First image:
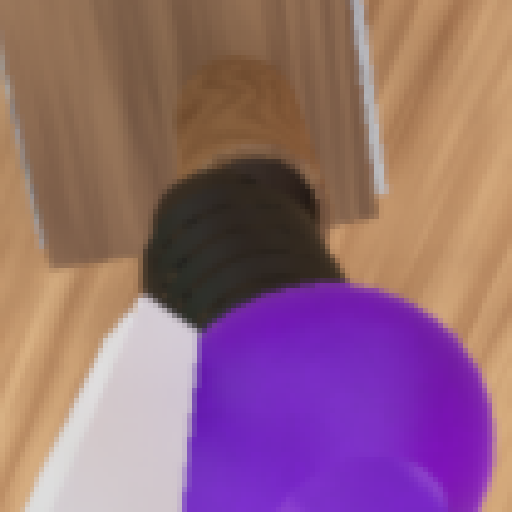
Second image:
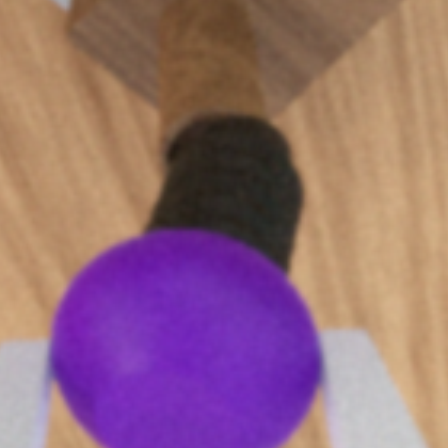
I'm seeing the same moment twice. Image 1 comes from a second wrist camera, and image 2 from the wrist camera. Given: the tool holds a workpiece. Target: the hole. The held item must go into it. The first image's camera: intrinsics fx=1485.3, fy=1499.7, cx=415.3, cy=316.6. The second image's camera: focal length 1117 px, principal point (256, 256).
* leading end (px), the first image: (212, 224)
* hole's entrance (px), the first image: (256, 218)
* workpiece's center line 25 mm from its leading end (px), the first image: (257, 321)
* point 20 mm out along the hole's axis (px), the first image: (267, 273)
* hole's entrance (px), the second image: (215, 159)
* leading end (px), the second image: (246, 154)
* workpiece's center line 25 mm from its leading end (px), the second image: (220, 239)
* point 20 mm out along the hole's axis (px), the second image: (220, 224)
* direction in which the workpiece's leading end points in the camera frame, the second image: [0.15, -0.59, 0.80]
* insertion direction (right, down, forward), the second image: [-0.07, -0.59, 0.80]
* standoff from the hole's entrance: 3.8 mm
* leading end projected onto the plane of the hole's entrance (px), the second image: (244, 143)
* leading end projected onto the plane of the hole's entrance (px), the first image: (211, 214)
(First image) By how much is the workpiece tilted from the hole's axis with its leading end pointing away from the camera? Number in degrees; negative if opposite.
-9
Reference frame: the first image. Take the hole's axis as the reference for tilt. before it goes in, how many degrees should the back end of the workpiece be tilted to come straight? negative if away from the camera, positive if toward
+9°
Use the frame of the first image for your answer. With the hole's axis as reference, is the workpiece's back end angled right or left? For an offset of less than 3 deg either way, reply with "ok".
right
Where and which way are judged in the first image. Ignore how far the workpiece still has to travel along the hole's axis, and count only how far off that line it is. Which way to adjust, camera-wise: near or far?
Far.
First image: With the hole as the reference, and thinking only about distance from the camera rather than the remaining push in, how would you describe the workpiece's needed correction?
Further from the camera
